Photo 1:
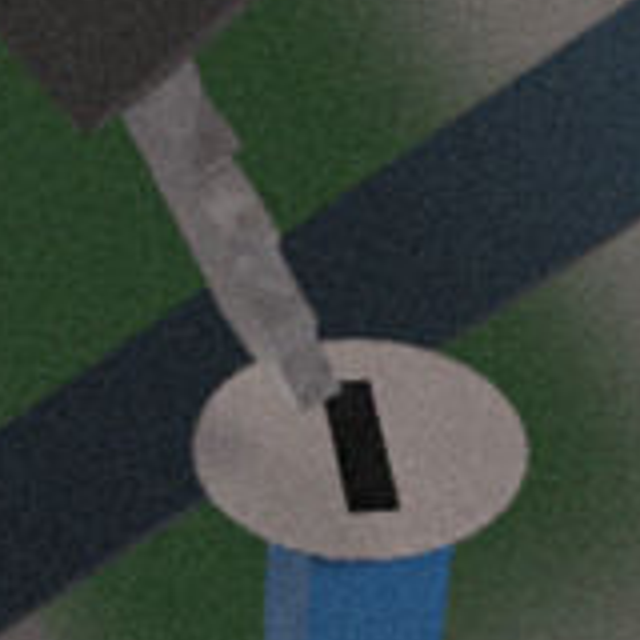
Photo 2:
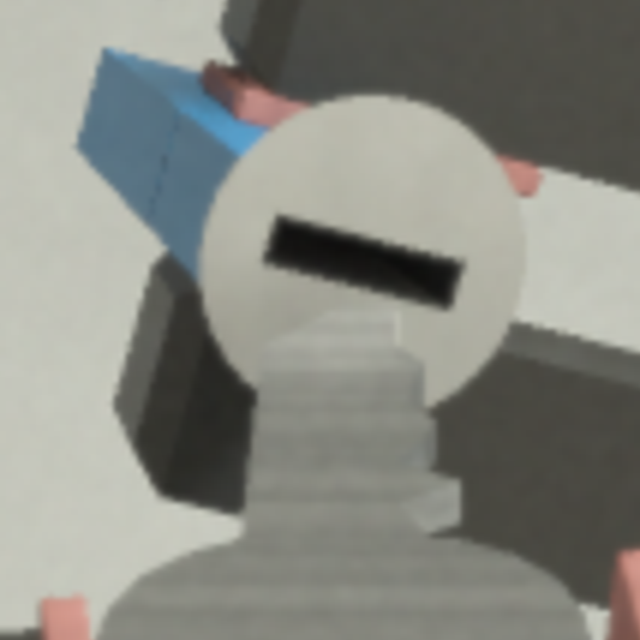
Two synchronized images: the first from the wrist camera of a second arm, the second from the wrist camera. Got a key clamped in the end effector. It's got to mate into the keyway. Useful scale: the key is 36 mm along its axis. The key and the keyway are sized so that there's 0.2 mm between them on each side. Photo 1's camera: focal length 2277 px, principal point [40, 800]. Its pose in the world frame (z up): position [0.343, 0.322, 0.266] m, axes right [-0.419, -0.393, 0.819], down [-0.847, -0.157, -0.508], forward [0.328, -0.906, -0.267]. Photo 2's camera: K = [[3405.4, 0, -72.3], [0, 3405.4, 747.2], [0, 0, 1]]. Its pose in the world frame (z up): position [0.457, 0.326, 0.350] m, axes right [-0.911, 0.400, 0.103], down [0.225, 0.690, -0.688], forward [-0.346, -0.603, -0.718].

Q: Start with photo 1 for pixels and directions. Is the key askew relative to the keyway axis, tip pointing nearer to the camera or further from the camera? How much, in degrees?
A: nearer, 3°

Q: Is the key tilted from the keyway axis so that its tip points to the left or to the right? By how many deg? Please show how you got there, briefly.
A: Tip at [309, 390]
10 mm back along its center line: [216, 200]
If it were straight, that would be at [318, 190]
The difference has a component of 102.6 px to the left
At about 25.35 px/mm, that's 102.6 / 25.35 = 4.0 mm
Its rear end leans asin(4.0 / 10) = 24° that way, so its tip points to the right
Answer: right, 24°

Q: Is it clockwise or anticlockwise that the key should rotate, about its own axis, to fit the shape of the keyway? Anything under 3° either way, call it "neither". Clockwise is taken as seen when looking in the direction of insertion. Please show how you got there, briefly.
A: Across its tip, its midline runs from [290, 403] to [328, 378]
Matched to the keyway, that would run from [288, 400] to [331, 381]
So it's rolled about 19° anticlockwise
Answer: clockwise

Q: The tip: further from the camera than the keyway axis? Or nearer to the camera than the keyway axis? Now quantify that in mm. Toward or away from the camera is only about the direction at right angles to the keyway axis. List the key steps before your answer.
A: Photo 1: tip at [309, 390], keyway at [359, 445]
Photo 2: tip at [366, 327], keyway at [363, 262]
Let g be the gap along the axis, d the offset away from photo 1's camera, and s the offset to the right in photo 1
s ≈ -2.2 mm
In photo 1 it looks 2.2 mm out along the axis: 0.76 g + 0.65 d + 0.01 s = 2.2
In photo 2 it looks 1.9 mm out along the axis: 0.26 g - 0.94 d - 0.22 s = 1.9
Solving: g = 3.4 mm, d = -0.6 mm
Answer: nearer, 0.6 mm

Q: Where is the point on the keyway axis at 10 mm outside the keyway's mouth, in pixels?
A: [371, 255]

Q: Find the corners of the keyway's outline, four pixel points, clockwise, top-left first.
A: [318, 383], [369, 379], [402, 511], [348, 515]

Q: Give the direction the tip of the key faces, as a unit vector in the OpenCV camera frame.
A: [0.45, 0.65, 0.62]

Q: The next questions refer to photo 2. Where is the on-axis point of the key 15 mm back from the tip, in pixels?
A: [352, 521]

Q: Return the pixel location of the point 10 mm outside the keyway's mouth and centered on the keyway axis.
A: [412, 302]

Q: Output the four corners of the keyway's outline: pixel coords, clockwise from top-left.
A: [275, 212], [465, 261], [450, 312], [260, 263]

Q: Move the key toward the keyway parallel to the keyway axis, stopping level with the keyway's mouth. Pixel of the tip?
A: [351, 313]

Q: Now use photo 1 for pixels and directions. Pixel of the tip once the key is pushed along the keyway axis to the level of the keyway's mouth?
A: [307, 451]

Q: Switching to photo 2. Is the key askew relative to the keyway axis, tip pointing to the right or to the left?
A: right
